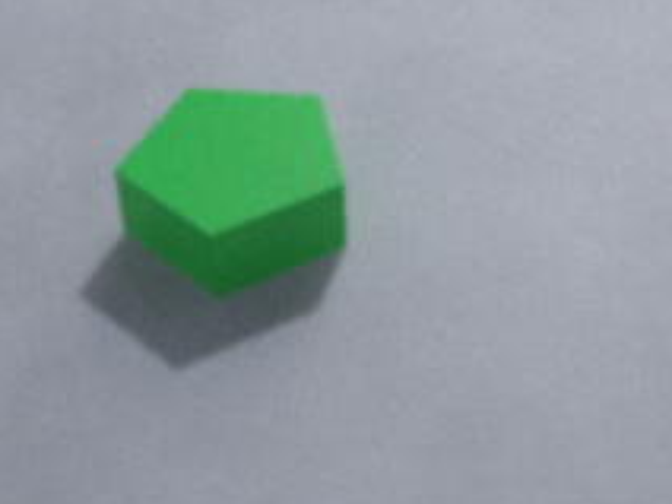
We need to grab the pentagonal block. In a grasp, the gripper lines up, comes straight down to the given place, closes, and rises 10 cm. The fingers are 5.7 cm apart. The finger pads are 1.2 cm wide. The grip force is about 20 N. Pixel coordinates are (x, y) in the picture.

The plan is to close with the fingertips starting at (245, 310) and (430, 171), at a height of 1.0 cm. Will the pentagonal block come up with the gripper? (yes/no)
no
